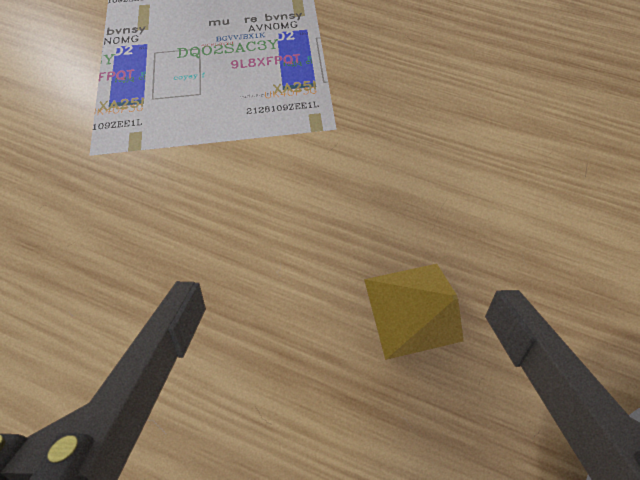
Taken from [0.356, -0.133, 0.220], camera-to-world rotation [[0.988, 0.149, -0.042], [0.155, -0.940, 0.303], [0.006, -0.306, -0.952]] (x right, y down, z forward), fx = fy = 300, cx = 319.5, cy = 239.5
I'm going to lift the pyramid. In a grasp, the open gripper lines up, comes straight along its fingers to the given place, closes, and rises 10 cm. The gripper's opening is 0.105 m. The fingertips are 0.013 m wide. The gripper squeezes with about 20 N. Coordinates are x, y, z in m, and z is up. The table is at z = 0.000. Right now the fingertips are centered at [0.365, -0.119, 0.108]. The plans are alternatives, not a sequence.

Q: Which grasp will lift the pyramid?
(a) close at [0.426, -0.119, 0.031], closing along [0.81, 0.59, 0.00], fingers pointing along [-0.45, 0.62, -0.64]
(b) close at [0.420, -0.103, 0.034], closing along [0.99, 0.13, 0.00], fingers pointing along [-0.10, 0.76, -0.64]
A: (b)
